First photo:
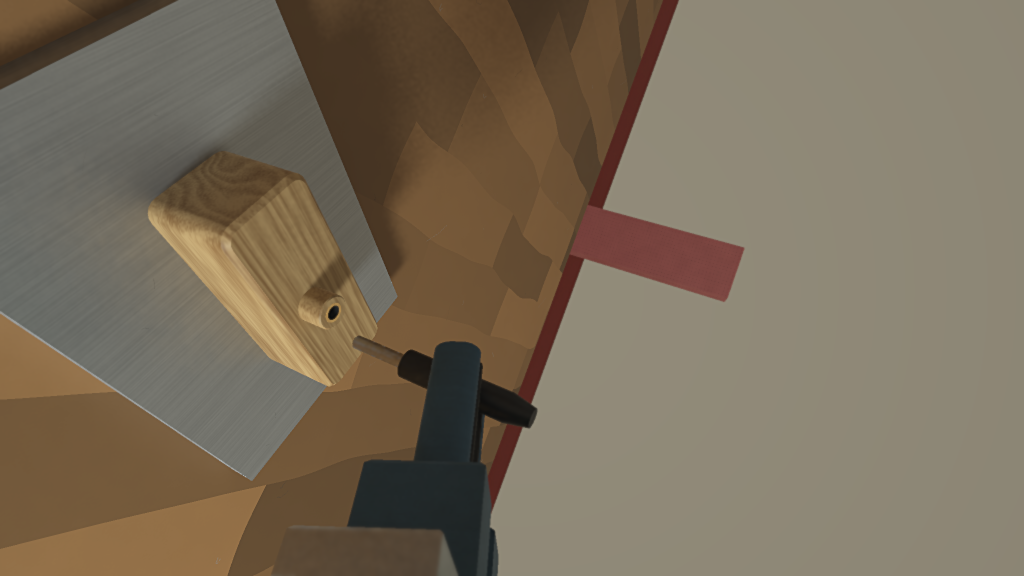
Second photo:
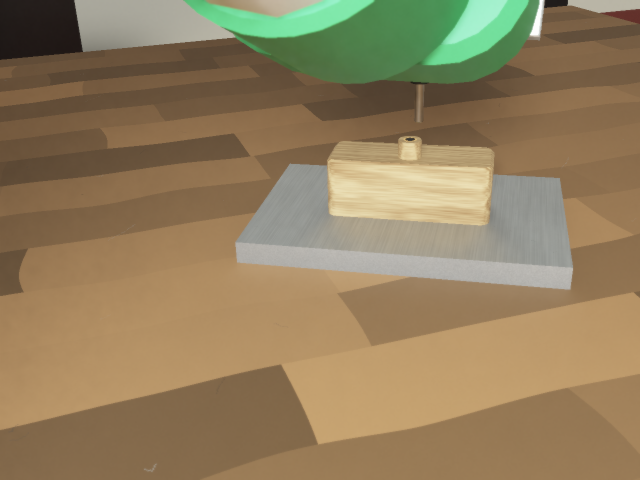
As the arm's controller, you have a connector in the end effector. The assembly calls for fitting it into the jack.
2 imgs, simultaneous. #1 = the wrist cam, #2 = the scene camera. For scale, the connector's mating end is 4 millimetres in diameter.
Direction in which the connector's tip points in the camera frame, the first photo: [-0.90, -0.31, 0.32]
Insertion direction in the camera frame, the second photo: [0.03, 0.89, 0.45]
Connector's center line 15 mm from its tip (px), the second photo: (419, 88)
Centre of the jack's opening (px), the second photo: (410, 139)
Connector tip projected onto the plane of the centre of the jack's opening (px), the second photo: (418, 142)
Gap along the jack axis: 9.6 mm
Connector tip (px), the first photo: (355, 341)
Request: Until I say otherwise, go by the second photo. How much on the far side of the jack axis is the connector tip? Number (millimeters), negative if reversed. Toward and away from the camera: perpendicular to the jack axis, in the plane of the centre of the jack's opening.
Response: -4.2
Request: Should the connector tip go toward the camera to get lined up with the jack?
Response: No
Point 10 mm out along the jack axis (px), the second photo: (410, 118)
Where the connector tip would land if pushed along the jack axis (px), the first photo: (330, 330)
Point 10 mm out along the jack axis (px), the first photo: (360, 323)
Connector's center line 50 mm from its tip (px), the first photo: (508, 407)
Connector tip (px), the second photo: (418, 121)
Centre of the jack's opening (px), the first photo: (333, 312)
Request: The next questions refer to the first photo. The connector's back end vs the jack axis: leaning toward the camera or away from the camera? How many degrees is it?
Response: Away, 0.1°
